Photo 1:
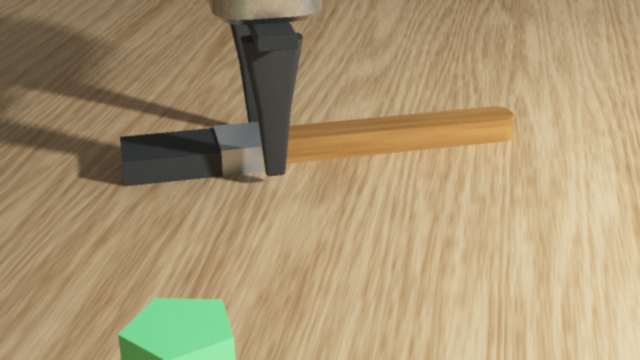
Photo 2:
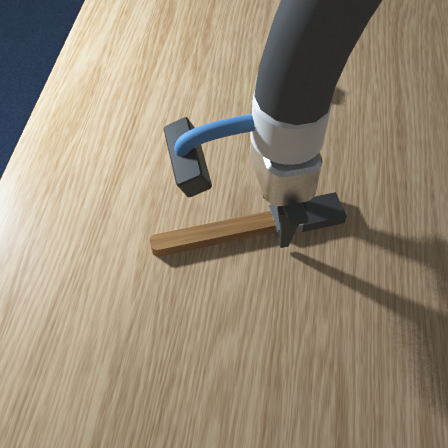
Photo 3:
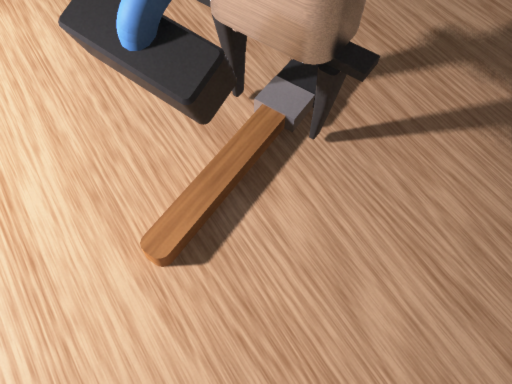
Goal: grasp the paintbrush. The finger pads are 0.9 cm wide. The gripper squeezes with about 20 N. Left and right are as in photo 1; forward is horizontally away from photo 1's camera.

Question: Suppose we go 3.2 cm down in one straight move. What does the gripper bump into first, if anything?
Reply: The table
